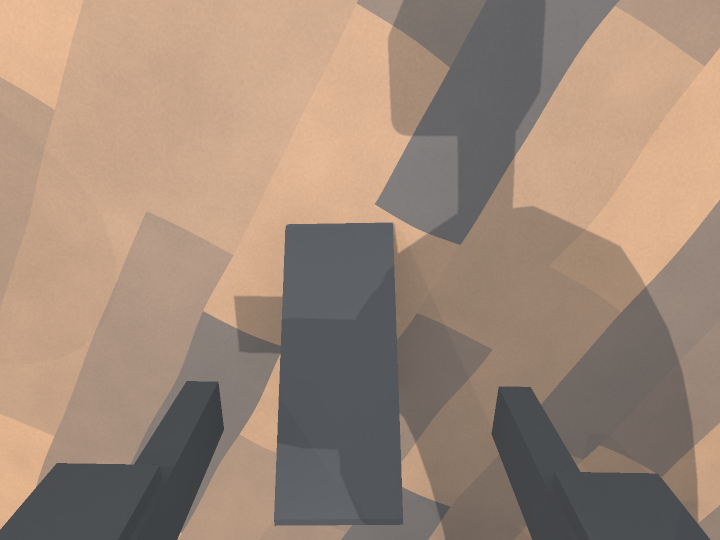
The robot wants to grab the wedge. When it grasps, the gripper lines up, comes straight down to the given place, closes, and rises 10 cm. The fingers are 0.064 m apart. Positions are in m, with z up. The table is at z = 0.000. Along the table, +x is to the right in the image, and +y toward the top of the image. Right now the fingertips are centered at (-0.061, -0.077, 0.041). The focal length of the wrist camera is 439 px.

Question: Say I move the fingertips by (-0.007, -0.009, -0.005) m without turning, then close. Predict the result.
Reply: It's held firmly, and lifts cleanly.

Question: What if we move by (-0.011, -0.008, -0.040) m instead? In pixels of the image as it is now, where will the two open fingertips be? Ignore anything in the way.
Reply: (228, 345) and (424, 348)

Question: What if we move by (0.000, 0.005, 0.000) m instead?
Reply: (220, 386) and (495, 391)

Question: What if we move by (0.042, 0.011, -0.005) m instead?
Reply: (399, 352) and (668, 357)

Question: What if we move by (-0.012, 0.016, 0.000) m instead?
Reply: (163, 345) and (449, 350)

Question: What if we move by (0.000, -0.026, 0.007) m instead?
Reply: (226, 508) and (489, 513)

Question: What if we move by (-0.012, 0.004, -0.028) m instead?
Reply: (209, 328) and (427, 332)
